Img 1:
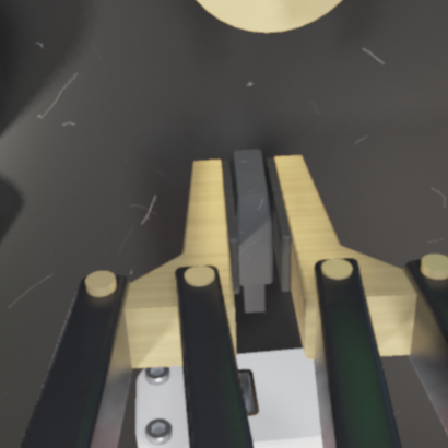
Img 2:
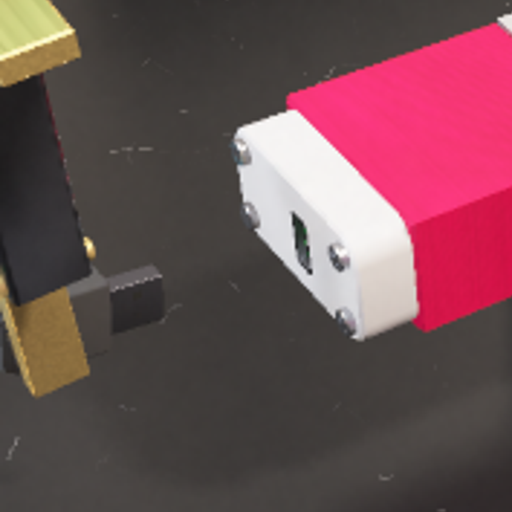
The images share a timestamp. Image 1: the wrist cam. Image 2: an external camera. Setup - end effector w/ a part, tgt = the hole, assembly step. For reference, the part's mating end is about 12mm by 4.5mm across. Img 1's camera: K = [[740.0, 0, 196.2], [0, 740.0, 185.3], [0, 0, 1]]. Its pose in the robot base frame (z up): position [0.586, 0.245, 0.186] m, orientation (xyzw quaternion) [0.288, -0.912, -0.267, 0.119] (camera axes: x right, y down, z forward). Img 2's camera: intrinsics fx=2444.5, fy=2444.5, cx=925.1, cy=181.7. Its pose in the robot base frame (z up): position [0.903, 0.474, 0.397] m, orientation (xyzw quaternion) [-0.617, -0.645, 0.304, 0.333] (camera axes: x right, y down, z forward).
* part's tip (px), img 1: (252, 292)
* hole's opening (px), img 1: (241, 392)
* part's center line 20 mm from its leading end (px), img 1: (251, 226)
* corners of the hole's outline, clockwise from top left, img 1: (229, 373), (248, 371), (255, 411), (234, 413)
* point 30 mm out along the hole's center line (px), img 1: (238, 302)
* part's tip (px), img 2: (158, 291)
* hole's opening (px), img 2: (301, 243)
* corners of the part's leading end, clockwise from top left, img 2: (153, 263), (162, 275), (163, 319), (154, 307)
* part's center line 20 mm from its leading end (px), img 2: (66, 319)
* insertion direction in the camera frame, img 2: [0.78, -0.34, 0.53]
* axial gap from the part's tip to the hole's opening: 31.5 mm
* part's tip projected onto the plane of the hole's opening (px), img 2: (294, 239)
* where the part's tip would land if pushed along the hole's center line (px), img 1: (255, 387)
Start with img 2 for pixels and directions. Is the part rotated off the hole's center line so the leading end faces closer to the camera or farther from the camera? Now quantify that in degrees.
4.2 degrees farther
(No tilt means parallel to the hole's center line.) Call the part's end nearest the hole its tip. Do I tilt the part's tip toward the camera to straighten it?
Yes.
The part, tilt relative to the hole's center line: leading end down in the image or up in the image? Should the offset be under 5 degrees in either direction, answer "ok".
ok
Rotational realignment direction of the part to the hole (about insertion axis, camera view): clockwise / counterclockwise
counterclockwise
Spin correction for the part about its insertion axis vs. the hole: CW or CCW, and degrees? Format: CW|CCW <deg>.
CCW 2.6
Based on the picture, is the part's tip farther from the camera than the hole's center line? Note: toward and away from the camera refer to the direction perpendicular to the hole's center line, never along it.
yes
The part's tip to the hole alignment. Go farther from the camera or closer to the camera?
closer
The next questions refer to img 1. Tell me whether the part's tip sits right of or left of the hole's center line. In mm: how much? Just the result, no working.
3.4 mm right
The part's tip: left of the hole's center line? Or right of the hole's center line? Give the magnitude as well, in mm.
3.4 mm right
